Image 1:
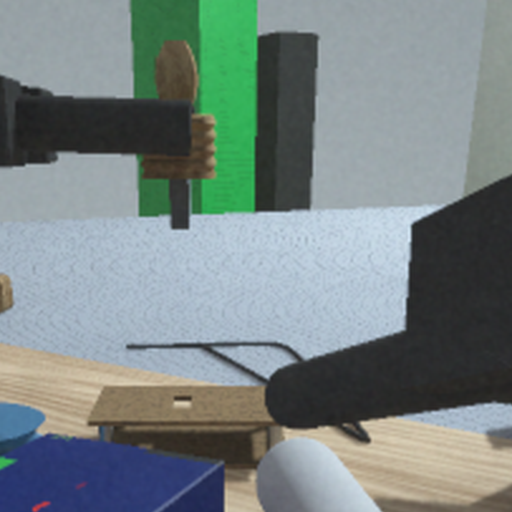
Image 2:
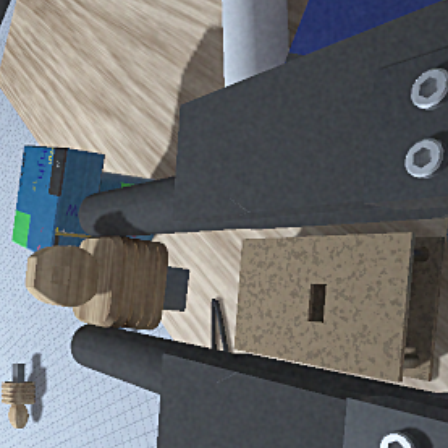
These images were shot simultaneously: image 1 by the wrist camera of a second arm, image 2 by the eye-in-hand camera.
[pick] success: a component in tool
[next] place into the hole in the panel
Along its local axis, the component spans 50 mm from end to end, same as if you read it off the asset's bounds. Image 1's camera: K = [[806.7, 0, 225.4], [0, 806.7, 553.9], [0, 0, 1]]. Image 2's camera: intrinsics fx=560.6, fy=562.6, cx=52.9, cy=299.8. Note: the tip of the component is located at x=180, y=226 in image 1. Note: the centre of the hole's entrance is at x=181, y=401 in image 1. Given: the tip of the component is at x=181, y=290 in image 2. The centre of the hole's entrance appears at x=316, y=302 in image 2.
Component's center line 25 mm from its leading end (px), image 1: x=178, y=138
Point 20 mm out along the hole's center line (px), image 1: x=180, y=344
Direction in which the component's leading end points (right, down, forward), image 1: [0.00, 0.87, 0.50]
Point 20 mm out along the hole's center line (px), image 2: x=274, y=301
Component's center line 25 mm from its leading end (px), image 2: x=111, y=281
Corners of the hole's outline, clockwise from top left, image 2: x=310, y=283, x=326, y=284, x=323, y=322, x=307, y=320
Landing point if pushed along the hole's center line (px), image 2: x=314, y=296
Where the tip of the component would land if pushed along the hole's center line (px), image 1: x=184, y=403

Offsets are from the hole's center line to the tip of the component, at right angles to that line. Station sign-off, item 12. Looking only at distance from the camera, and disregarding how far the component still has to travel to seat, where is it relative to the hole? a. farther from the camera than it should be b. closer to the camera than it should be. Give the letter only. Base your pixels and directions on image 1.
b

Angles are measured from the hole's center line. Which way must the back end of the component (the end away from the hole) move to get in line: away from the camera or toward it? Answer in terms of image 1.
Away from the camera

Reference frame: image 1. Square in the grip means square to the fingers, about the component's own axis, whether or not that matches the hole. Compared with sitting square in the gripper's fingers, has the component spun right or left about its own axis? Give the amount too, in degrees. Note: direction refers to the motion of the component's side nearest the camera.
0°

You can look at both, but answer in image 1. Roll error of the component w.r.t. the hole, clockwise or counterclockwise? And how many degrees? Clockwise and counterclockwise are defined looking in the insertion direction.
0°

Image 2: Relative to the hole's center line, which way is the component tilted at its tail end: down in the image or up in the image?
Up
